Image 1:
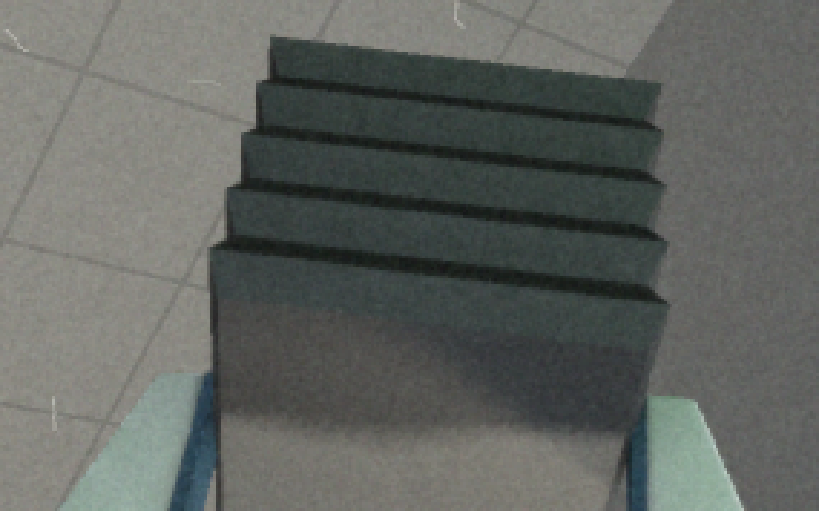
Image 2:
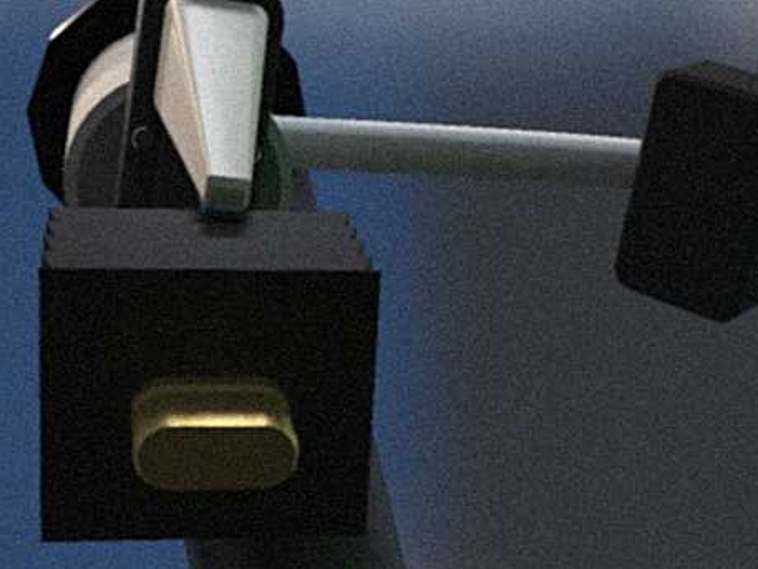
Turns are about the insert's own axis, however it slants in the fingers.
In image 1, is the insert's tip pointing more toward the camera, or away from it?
Away
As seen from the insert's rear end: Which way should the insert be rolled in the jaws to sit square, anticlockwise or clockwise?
Anticlockwise
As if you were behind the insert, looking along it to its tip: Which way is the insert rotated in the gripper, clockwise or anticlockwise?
Clockwise
